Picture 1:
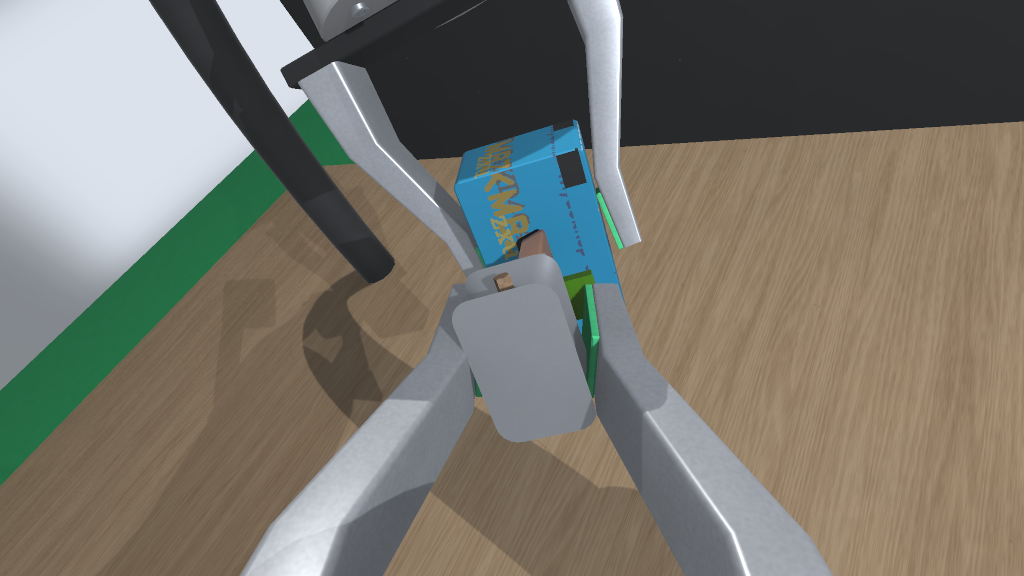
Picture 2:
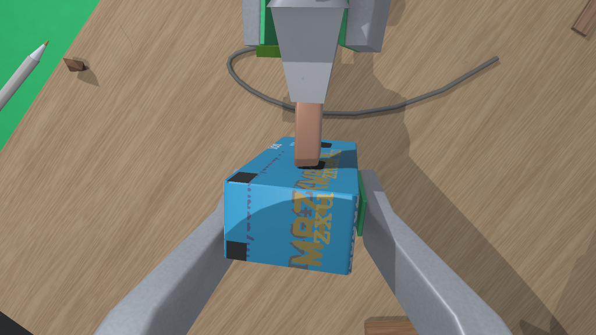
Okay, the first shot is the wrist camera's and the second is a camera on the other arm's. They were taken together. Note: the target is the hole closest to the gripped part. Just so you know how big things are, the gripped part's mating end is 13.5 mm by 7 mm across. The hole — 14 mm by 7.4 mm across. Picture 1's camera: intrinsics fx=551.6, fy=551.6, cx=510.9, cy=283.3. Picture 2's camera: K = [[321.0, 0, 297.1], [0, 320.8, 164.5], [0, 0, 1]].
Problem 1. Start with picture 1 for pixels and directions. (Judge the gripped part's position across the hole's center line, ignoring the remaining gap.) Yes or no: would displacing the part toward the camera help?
No
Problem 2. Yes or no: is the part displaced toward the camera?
Yes
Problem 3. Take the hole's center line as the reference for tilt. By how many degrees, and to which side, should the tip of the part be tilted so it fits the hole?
3° to the left
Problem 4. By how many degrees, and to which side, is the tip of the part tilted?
3° to the right
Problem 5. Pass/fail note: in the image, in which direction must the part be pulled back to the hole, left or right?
Left
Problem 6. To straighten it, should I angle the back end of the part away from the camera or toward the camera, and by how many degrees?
Away from the camera, 10 degrees
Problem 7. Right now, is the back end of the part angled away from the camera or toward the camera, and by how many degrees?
Toward the camera, 10 degrees
